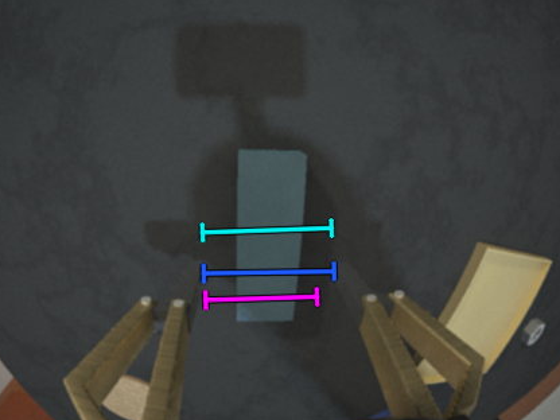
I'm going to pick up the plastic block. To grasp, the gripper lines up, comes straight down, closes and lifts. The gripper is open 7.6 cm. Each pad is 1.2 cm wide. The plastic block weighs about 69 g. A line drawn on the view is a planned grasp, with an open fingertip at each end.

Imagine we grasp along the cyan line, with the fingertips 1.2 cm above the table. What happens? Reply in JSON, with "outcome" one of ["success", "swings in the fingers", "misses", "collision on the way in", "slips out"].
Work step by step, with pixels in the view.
Open fingertips: (202, 232) and (331, 228)
Way in: clear.
The fingers overlap it by 0.8 cm from their tips.
Width at the pads: 3.5 cm
Once gripped, the pads press on it head-on.
Weight: about 69 g
Center of mass: (267, 241), 0.7 cm horizontally from the middle of where it's gripped
The pads can hold that.
Answer: {"outcome": "success"}
